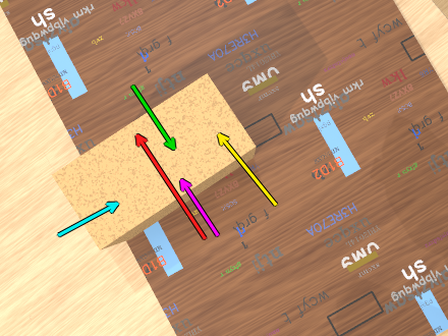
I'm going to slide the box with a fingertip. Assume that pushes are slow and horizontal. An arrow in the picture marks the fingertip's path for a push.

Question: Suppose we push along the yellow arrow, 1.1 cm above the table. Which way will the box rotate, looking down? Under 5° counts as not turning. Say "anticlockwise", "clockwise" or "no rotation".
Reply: anticlockwise
